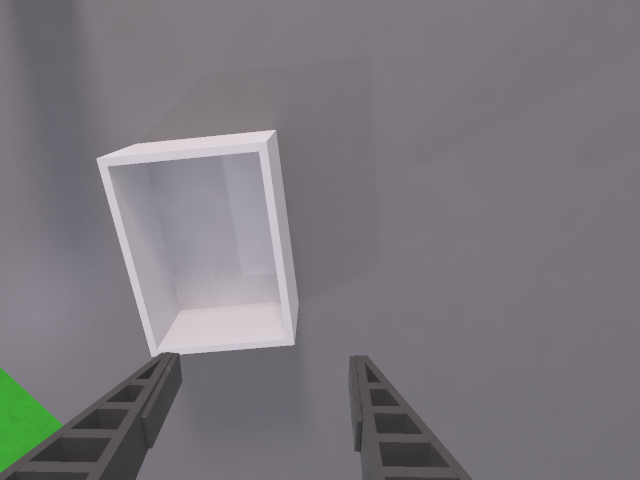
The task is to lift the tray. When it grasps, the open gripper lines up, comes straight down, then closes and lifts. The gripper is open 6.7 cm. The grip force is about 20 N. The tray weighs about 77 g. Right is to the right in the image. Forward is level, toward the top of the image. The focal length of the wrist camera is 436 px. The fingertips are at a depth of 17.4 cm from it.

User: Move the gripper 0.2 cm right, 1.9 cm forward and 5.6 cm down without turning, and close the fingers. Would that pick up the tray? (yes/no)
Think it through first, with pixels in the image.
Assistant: Open fingertips: (213, 265) and (345, 267)
Their height above the table: 4.3 cm
Way in: clear.
The fingers overlap it by 0.3 cm from their tips.
Width at the pads: 0.5 cm
Once gripped, the pads press on it head-on.
Weight: about 77 g
Center of mass: (216, 239), 3.8 cm horizontally from the middle of where it's gripped
The pads can hold that.
Answer: yes

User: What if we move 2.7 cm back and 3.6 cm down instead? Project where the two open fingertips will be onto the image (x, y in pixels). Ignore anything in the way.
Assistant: (209, 367) and (343, 369)

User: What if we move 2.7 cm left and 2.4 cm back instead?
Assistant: (124, 415) and (284, 417)
